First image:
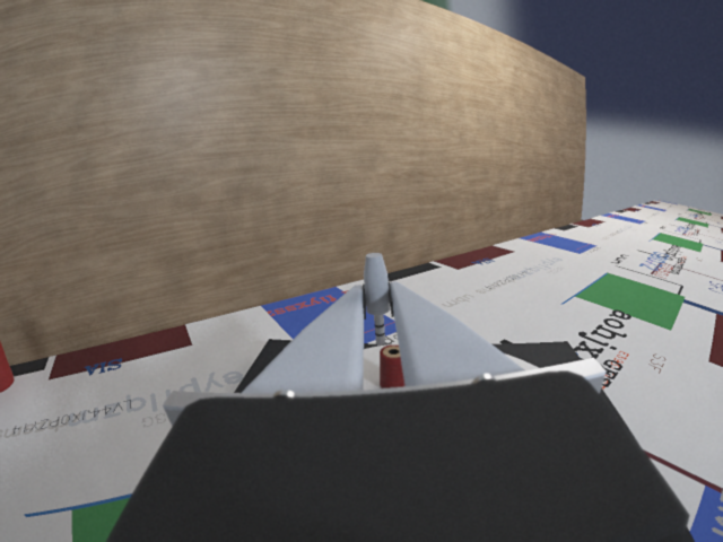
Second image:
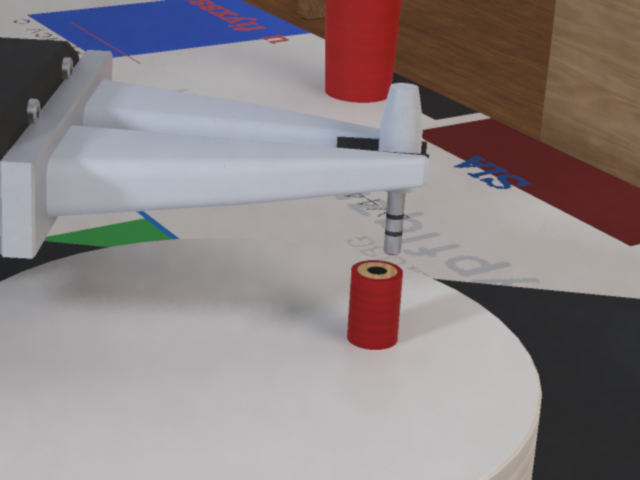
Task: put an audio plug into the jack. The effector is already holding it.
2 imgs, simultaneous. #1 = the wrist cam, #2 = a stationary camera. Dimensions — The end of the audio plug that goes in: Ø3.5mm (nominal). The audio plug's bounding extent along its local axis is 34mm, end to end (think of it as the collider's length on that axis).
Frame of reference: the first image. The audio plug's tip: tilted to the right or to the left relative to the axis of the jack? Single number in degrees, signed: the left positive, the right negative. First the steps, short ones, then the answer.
Tip at (380, 343)
30 mm back along its center line: (374, 267)
If it were straight, that would be at (380, 266)
The difference has a component of 5.6 px to the left
At about 2.96 px/mm, that's 5.6 / 2.96 = 1.9 mm
Its rear end leans asin(1.9 / 30) = 4° that way, so its tip points to the right
Answer: -4

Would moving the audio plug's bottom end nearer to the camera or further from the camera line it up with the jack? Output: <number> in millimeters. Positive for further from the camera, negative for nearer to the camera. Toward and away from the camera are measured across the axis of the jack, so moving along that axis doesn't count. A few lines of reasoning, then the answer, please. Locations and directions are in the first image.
The first image: tip at (380, 343), jack at (393, 351)
The second image: tip at (392, 253), jack at (377, 270)
Let g be the gap along the axis, d the offset away from the first image's camera, and s the offset to the right in the first image
s ≈ -4.8 mm
In the first image it looks 2.9 mm out along the axis: 0.85 g + 0.53 d + 0.01 s = 2.9
In the second image it looks 2.7 mm across the axis (right is positive): 1.0 d - 0.02 s = 2.7
Solving: g = 1.8 mm, d = 2.6 mm
Answer: -2.6

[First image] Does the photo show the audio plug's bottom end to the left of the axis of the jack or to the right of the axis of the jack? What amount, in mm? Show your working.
Tip at (380, 343), jack at (393, 351)
Gap along the axis ≈ 1.9 mm
Pushed straight in, it lands at (380, 348)
Its miss has a component of 12.9 px to the left
Scale that way ≈ 2.71 px/mm
Offset = 12.9 / 2.71 = 4.8 mm
Answer: 4.8 mm left
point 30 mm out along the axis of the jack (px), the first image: (394, 274)
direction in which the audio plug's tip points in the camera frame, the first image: [0.09, 0.95, 0.31]
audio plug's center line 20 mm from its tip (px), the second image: (399, 157)
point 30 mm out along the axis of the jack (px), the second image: (387, 127)
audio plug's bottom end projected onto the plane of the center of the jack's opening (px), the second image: (391, 261)
